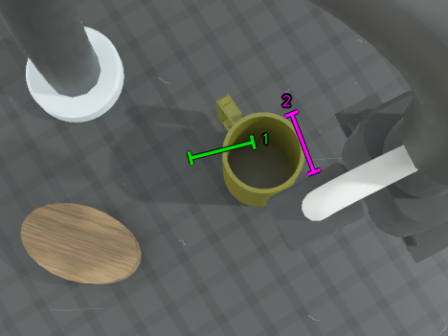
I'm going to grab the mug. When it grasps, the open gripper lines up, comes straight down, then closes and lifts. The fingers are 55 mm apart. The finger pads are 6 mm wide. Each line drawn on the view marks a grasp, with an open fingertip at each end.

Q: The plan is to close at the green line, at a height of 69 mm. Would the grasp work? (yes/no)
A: yes
